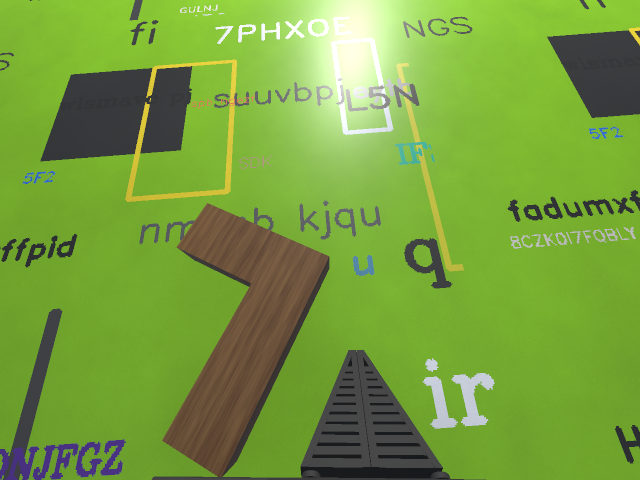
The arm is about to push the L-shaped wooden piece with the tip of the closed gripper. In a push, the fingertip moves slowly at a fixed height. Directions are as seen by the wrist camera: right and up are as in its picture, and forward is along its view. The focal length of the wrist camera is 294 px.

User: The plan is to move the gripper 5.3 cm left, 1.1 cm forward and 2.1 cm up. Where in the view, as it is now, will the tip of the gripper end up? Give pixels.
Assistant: (243, 307)

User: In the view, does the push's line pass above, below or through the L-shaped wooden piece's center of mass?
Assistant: Through it

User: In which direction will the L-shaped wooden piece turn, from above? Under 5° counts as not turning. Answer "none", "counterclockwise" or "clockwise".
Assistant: none

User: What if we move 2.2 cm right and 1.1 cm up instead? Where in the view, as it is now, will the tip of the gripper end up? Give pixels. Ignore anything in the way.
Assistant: (405, 334)
